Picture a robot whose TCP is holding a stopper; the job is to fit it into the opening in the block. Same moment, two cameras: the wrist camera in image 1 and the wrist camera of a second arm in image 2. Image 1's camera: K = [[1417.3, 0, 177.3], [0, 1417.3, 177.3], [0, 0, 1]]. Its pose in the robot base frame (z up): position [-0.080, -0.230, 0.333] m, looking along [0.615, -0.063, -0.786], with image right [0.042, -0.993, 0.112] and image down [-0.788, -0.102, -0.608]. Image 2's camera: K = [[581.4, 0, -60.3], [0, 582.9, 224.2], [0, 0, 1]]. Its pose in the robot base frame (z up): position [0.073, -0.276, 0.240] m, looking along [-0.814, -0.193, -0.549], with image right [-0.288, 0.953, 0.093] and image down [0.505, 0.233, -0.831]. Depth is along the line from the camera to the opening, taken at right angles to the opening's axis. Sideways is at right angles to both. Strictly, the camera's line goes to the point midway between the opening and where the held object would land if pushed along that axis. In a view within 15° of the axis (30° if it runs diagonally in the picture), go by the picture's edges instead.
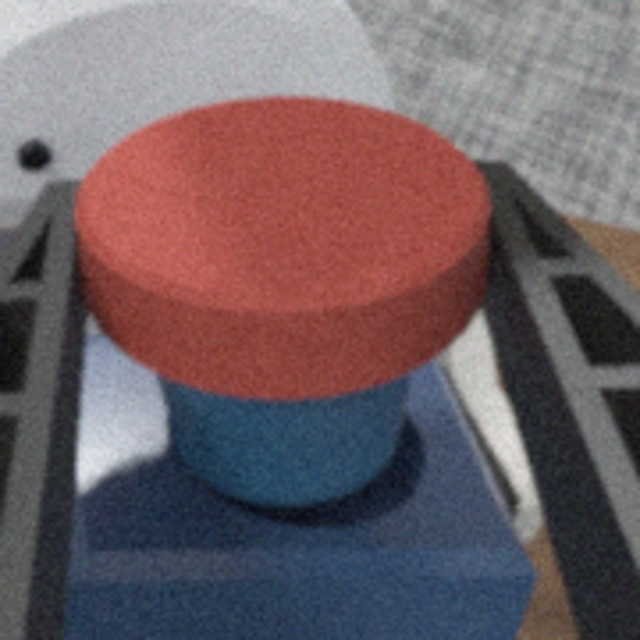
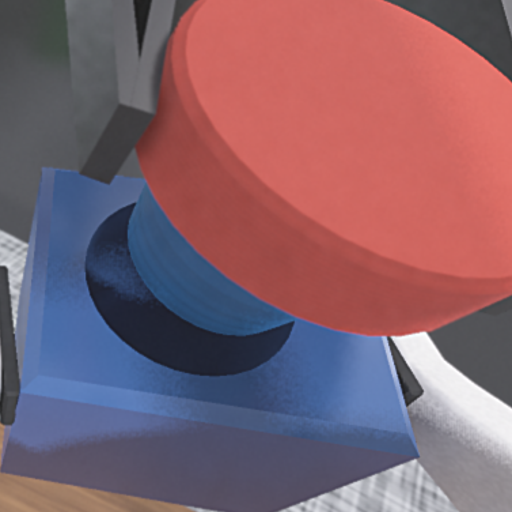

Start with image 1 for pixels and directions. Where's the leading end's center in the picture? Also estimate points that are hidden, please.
(284, 426)
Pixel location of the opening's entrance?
(295, 434)
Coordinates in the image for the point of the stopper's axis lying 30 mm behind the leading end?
(280, 193)
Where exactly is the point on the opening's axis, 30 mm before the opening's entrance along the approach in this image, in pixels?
(342, 210)
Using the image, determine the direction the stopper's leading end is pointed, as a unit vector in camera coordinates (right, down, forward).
[0.05, 0.87, 0.50]
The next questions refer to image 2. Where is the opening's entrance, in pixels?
(187, 278)
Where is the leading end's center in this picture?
(210, 253)
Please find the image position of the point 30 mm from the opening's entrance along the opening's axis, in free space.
(280, 134)
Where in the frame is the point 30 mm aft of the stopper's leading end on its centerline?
(367, 109)
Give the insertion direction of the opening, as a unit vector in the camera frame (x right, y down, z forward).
[0.02, 0.57, 0.82]
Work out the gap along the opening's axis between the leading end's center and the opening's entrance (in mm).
3.3 mm
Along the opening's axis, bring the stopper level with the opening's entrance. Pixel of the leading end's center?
(202, 265)
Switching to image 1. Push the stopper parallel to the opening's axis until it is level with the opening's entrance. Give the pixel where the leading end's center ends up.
(280, 449)
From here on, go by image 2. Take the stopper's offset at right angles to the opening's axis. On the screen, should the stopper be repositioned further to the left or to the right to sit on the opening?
It should be repositioned further to the left.
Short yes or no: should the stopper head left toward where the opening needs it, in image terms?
Yes
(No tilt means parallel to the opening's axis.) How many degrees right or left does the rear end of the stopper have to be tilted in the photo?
9.1° left.
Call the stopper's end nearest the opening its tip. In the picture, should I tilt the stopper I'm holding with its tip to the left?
No
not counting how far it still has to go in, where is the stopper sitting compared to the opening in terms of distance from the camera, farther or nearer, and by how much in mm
farther, 3.3 mm
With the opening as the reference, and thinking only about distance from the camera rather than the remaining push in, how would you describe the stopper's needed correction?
Closer to the camera
